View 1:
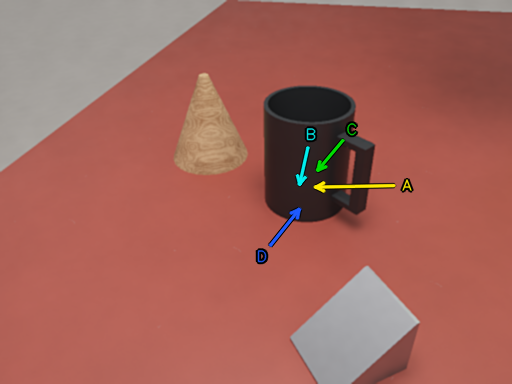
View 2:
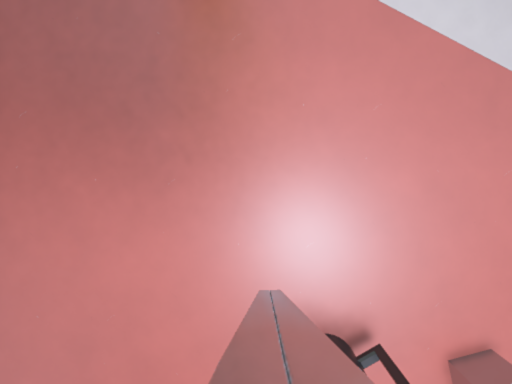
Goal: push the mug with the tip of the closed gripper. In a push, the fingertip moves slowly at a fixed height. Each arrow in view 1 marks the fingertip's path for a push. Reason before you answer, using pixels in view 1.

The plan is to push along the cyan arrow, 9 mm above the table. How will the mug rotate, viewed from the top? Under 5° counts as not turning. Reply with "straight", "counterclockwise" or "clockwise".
Center of mass: [311, 162]
Path: [307, 147] to [299, 184]
Looking along the push, its line passes 11 mm right of the center of mass.
Pushing on the right turns it counterclockwise.
Answer: counterclockwise
